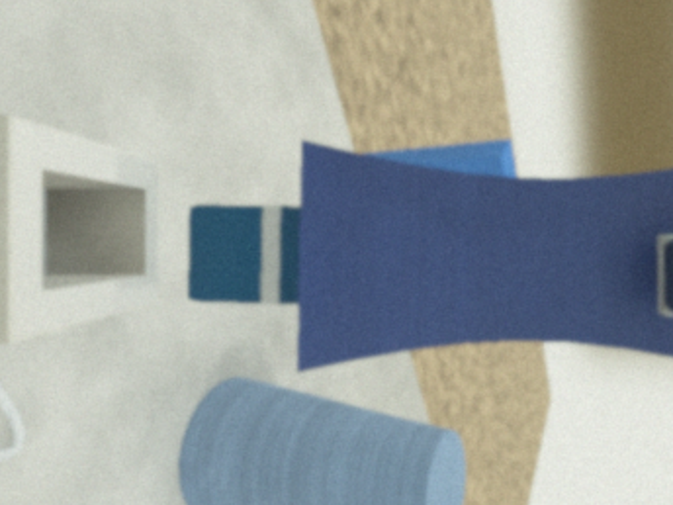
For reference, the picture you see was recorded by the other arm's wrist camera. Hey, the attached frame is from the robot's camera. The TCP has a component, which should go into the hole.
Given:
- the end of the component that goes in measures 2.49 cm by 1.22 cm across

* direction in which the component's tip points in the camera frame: [-1.00, -0.02, 0.07]
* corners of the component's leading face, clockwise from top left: (189, 207), (242, 214), (241, 283), (187, 298)
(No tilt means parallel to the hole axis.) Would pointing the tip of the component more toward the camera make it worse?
No
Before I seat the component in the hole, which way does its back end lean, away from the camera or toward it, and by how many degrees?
Toward the camera, by 2 degrees.
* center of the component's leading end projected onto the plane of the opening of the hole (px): (148, 250)
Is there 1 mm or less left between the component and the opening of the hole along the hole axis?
no
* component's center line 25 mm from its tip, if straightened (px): (389, 250)
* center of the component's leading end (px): (218, 250)
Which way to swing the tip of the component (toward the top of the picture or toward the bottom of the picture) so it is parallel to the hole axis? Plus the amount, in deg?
1° down
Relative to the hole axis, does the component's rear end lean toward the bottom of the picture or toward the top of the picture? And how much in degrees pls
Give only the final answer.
1° down
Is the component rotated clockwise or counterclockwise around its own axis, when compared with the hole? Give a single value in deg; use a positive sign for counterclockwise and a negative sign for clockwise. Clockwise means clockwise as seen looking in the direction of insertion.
0
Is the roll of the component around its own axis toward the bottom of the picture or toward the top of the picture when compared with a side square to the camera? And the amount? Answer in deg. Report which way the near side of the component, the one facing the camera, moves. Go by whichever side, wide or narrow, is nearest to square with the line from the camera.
2° down
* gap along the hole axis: 11 mm
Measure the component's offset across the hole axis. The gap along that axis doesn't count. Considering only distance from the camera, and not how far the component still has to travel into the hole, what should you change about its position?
Move it closer to the camera
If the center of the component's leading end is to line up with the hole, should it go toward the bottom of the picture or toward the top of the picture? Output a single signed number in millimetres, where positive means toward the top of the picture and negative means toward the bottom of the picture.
3
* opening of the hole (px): (102, 231)
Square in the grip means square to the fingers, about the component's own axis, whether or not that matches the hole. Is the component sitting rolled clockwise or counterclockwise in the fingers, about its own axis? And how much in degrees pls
0°
